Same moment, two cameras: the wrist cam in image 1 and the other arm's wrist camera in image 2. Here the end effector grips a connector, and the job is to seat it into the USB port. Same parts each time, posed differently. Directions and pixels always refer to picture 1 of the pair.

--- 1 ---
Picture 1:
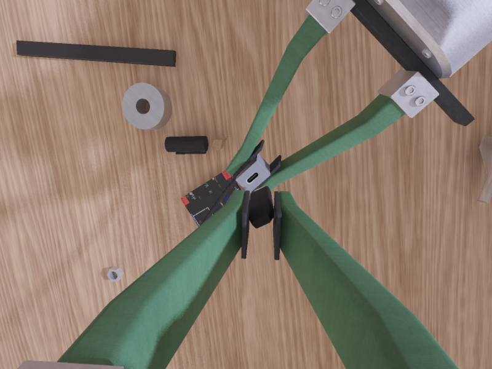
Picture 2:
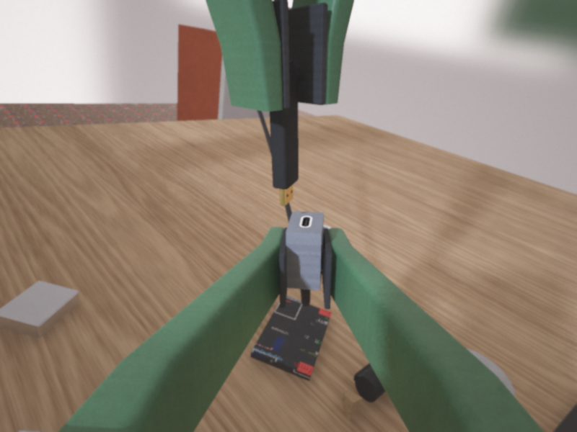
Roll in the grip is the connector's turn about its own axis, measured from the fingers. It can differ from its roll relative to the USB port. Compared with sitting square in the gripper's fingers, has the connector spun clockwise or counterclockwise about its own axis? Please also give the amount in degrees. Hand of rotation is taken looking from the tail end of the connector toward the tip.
Counterclockwise, 28.2 degrees

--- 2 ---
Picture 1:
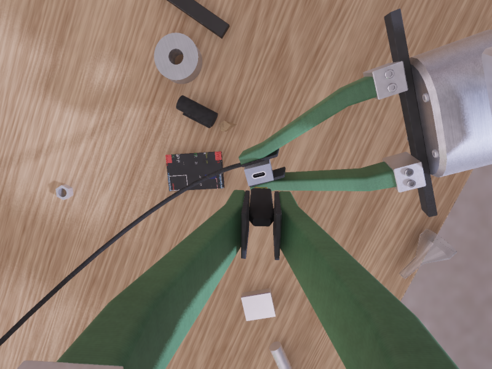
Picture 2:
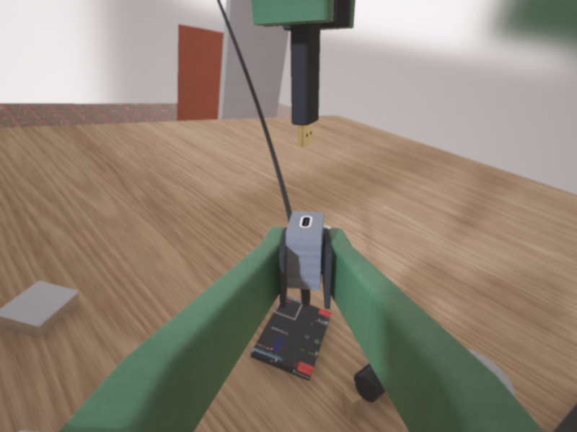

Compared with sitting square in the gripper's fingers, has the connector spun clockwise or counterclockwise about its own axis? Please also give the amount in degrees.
0.0 degrees

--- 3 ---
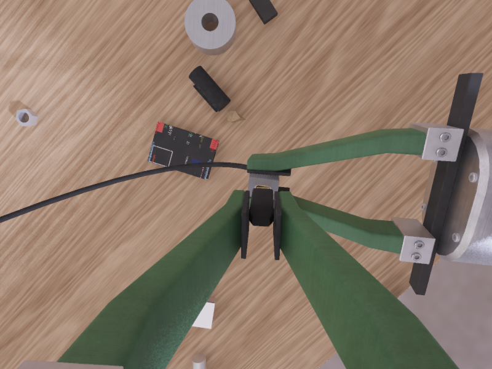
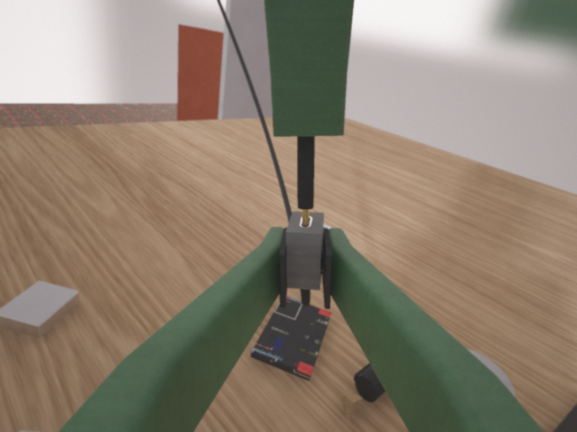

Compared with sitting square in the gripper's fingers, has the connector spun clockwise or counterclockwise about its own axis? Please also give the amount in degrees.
Clockwise, 1.7 degrees
